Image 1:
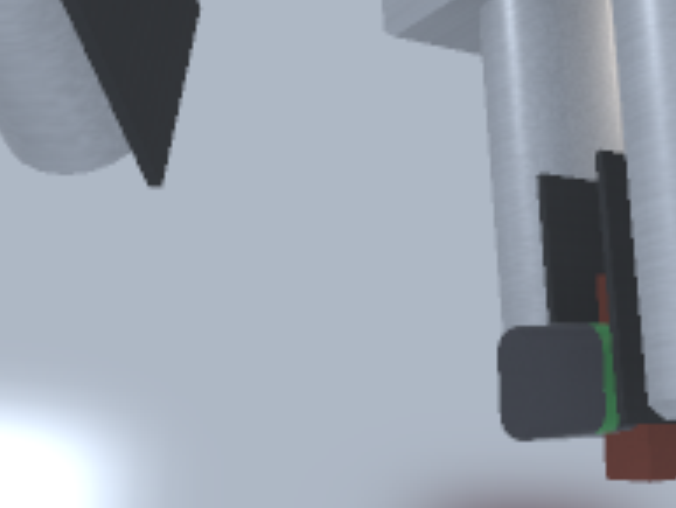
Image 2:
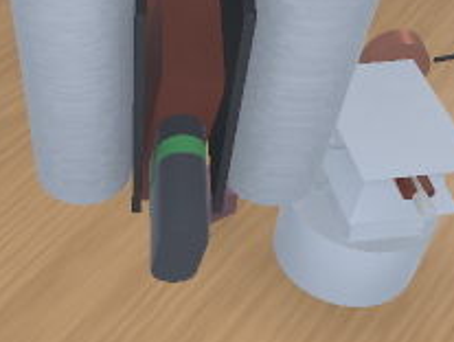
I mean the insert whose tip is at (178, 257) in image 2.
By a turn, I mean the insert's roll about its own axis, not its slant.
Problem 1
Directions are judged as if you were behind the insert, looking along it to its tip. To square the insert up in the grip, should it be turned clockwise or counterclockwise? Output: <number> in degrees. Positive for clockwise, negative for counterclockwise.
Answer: +7

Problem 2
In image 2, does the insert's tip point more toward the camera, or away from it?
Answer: Toward

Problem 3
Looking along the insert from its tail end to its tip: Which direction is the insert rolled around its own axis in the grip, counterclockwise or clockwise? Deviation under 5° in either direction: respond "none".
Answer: Counterclockwise

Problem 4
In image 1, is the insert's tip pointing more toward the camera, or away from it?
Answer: Toward
